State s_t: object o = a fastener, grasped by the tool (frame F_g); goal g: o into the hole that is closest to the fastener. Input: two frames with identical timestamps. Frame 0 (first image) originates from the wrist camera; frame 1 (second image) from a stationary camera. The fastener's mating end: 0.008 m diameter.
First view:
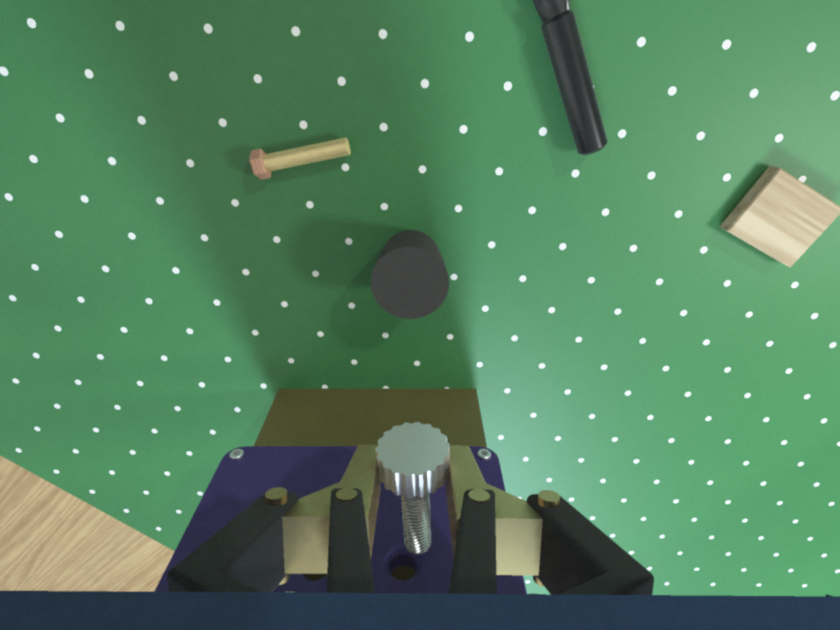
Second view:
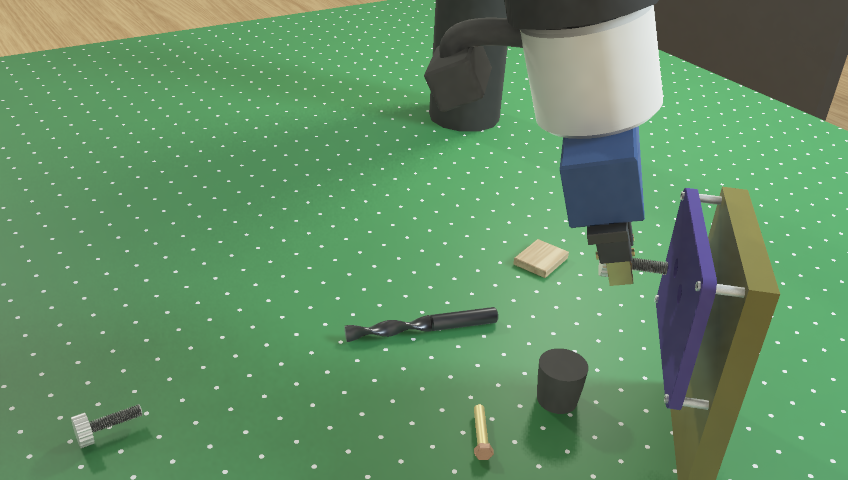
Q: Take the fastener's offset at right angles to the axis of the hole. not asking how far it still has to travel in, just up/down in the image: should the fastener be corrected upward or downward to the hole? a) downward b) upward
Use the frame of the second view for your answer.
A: b

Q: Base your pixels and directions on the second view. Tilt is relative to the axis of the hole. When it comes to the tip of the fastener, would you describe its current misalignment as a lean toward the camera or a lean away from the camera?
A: Away

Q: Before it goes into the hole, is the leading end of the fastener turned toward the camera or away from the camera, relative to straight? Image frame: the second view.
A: away

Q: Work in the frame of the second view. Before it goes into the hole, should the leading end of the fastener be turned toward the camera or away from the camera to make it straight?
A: toward

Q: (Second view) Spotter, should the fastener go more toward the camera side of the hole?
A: Yes

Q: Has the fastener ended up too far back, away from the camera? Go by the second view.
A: Yes

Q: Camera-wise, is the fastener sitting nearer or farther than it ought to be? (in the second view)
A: farther
